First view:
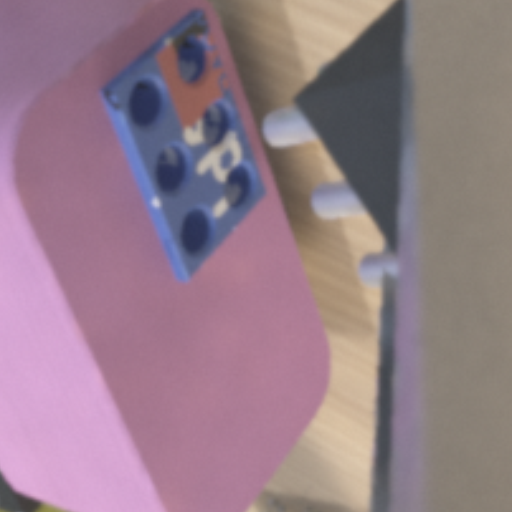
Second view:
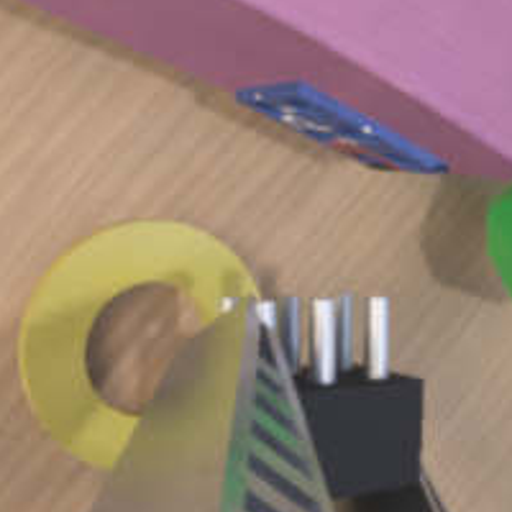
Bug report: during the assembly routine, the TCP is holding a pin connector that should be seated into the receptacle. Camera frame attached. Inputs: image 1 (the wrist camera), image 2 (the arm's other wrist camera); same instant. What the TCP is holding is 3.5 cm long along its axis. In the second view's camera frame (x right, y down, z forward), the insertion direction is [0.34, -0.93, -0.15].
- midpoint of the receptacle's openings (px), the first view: (196, 146)
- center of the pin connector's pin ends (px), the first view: (350, 174)
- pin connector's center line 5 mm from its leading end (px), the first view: (375, 169)
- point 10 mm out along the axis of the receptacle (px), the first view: (248, 153)
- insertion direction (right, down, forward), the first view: [-0.80, -0.08, 0.59]
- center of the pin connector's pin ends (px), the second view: (304, 297)
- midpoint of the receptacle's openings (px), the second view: (339, 136)
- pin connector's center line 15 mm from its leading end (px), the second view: (304, 378)
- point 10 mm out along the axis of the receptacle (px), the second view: (322, 185)
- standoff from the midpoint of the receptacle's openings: 31.1 mm
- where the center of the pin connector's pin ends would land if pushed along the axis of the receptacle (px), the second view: (360, 140)
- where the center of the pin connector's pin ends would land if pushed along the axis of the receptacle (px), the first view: (177, 152)

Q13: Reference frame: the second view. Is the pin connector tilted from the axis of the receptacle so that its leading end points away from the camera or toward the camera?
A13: toward

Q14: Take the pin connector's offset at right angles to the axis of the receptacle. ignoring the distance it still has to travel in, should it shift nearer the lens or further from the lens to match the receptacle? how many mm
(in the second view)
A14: further from the lens, 2.6 mm

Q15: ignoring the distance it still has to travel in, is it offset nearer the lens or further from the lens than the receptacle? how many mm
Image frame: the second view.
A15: nearer the lens, 2.6 mm

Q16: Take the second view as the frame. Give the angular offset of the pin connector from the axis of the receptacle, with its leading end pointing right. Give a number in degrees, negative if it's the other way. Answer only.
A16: -20

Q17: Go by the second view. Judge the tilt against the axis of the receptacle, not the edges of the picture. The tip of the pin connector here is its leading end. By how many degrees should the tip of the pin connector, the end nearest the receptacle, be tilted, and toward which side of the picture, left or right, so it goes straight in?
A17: 20° to the right

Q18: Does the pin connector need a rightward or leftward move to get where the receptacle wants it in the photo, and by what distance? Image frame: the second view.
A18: Leftward, 3.9 mm
